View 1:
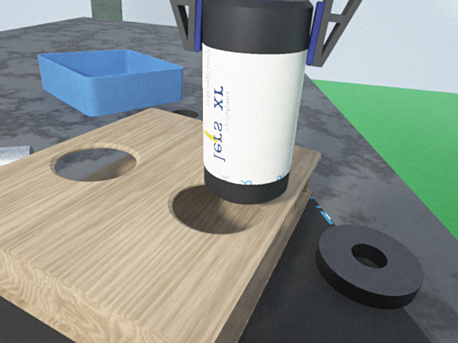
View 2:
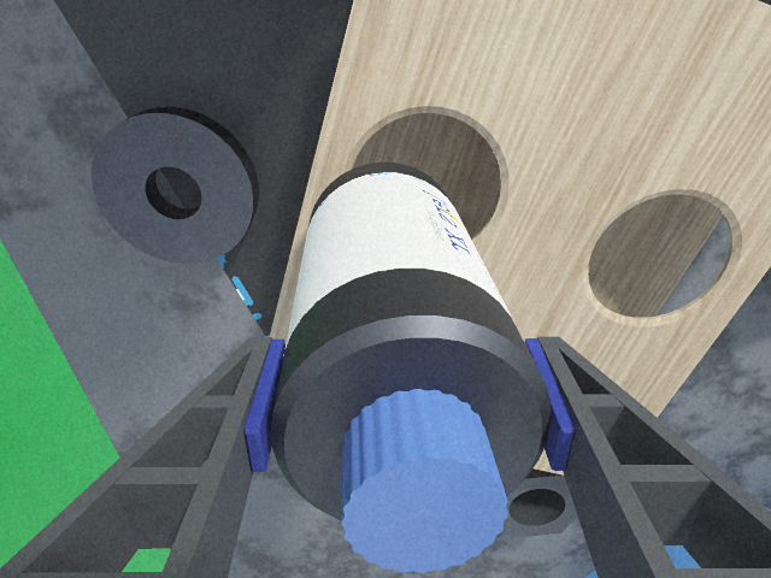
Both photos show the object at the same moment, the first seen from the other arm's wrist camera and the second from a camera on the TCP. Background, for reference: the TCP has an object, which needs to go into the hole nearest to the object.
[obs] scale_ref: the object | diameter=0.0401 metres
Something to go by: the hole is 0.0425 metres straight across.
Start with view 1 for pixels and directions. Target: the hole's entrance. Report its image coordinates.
(217, 202)
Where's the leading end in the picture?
(245, 182)
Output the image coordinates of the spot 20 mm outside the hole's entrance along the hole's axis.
(220, 165)
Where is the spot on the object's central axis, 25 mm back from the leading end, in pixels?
(248, 135)
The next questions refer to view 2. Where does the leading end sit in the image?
(383, 233)
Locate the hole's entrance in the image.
(425, 192)
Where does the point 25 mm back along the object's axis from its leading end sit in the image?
(389, 273)
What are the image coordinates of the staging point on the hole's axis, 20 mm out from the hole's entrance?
(430, 220)
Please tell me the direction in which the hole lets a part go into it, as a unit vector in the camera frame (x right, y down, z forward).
[-0.01, -0.49, 0.87]
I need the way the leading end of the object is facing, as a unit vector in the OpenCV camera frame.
[-0.07, -0.45, 0.89]
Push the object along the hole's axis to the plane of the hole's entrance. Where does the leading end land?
(383, 220)
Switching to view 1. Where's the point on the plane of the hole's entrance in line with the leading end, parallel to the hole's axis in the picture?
(243, 197)
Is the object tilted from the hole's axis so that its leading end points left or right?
Right
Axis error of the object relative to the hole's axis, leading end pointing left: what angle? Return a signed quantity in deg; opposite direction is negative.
-3.5
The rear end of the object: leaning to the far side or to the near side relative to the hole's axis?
Near side
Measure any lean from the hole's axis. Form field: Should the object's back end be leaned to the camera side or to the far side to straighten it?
The back end should be leaned 2.1° to the far side.
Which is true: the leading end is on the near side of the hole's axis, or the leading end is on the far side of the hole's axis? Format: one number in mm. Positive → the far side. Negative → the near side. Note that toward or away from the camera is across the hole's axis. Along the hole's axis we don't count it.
+8
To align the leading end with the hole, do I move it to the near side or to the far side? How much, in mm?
Near side, 8 mm
